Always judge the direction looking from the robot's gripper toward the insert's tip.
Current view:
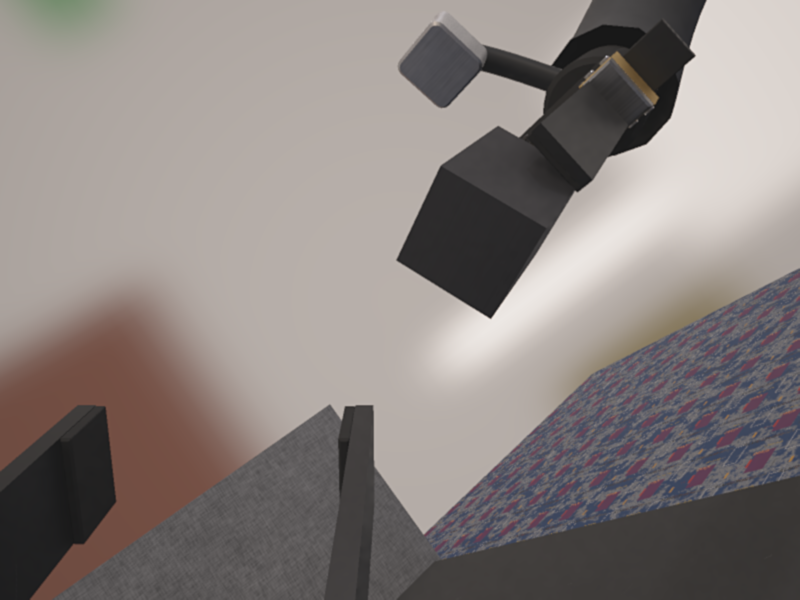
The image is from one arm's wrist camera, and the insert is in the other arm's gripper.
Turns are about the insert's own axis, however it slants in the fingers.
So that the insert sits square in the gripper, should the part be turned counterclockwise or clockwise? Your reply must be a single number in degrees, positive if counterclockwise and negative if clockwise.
18
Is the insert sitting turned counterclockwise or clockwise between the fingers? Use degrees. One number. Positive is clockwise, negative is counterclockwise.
18
